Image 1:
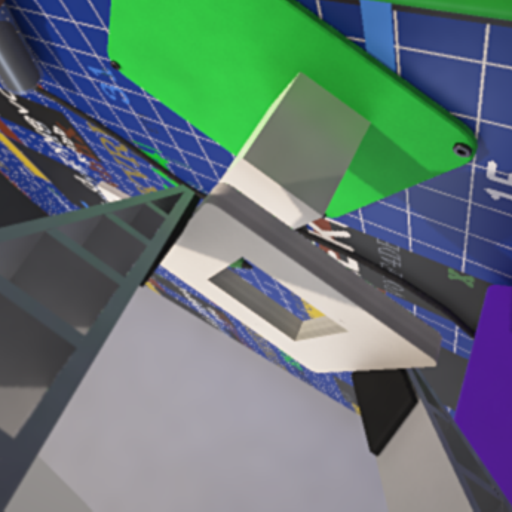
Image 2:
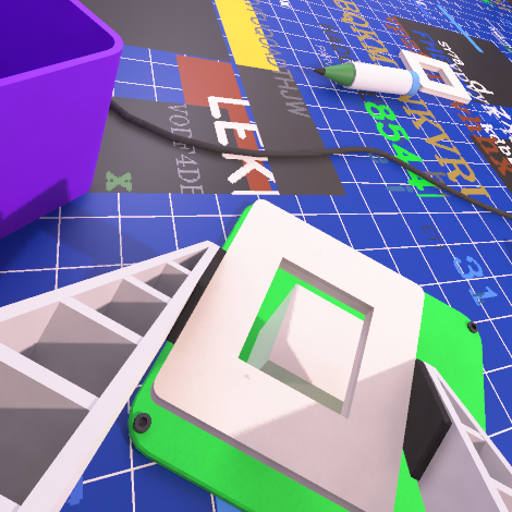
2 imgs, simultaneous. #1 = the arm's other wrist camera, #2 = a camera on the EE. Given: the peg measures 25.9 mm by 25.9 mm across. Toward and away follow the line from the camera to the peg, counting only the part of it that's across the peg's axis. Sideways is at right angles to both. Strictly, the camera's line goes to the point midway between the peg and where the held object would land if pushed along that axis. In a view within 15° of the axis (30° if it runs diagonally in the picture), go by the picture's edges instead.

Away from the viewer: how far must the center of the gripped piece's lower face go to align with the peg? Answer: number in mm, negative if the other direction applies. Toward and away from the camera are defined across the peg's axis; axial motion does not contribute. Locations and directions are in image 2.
18.1

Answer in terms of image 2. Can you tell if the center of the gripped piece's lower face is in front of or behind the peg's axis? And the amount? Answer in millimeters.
In front, 18.1 mm

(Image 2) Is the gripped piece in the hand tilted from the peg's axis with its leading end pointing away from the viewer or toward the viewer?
Away

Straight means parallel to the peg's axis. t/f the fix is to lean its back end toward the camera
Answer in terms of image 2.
false

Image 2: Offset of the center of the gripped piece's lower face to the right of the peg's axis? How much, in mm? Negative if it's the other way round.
-3.6

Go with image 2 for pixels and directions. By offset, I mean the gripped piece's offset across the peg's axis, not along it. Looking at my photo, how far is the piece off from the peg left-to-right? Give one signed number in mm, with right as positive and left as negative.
-3.6 mm

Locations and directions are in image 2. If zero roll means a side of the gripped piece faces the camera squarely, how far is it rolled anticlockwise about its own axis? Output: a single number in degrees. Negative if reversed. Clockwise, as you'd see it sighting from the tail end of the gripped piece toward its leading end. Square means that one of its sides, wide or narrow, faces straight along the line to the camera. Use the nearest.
25
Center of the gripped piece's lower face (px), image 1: [281, 282]
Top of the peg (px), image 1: [266, 198]
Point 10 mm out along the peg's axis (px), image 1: [248, 228]
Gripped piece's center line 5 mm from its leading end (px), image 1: [271, 302]
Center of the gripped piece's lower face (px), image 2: [304, 338]
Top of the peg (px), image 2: [322, 340]
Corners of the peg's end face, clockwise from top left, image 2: [296, 283], [367, 323], [352, 406], [268, 359]
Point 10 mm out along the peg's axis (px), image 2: [337, 324]
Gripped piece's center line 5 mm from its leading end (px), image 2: [312, 330]
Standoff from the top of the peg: 20.1 mm
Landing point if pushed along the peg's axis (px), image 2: [273, 371]
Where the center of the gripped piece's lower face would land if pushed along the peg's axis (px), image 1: [318, 209]
